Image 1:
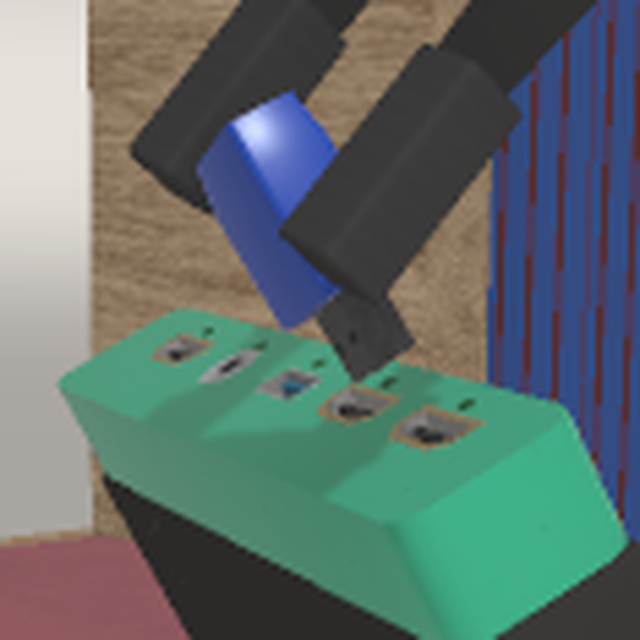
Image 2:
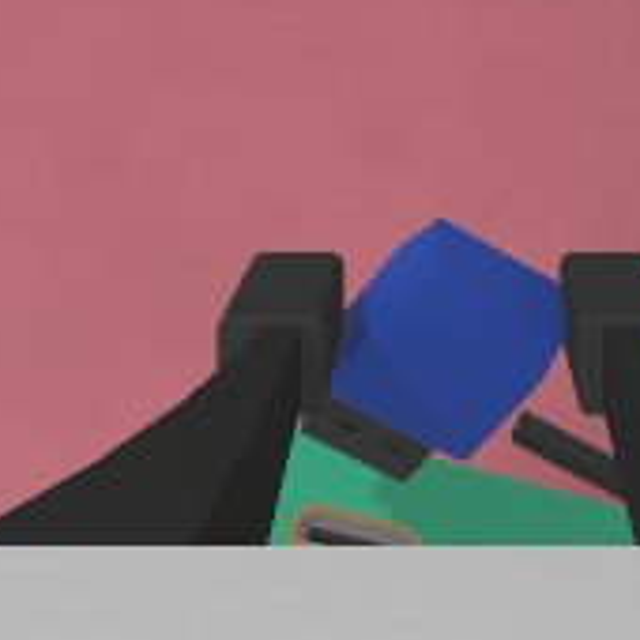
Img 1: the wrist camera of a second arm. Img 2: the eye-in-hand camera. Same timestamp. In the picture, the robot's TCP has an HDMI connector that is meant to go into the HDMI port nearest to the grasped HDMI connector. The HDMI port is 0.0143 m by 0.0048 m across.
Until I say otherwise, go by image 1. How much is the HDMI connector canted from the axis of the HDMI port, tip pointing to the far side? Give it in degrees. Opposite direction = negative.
-18
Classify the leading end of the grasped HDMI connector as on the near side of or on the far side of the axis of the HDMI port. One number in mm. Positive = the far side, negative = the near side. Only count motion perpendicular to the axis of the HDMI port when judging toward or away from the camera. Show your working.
Image 1: tip at (382, 366), HDMI port at (430, 429)
Image 2: tip at (352, 444), HDMI port at (358, 537)
Let g be the gap along the axis, d the offset away from image 1's camera, and s the offset to the right in image 1
s ≈ -1.7 mm
In image 1 it looks 8.6 mm out along the axis: 0.95 g + 0.31 d = 8.6
In image 2 it looks -4.1 mm across the axis (right is positive): 0.99 d - 0.15 s = -4.1
Solving: g = 10.5 mm, d = -4.4 mm
Answer: -4.4
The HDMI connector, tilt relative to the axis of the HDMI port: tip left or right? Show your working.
Tip at (382, 366)
30 mm back along its center line: (242, 130)
If it were straight, that would be at (260, 121)
The difference has a component of 20.5 px left
At about 9.27 px/mm, that's 20.5 / 9.27 = 2.2 mm
Its back end leans asin(2.2 / 30) = 4° that way, so its tip points right
Answer: right
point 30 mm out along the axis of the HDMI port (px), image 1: (314, 194)
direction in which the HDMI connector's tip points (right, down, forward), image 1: [0.51, 0.86, 0.07]
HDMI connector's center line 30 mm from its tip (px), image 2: (501, 277)
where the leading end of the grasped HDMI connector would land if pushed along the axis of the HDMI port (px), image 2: (330, 509)
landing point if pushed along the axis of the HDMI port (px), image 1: (422, 446)
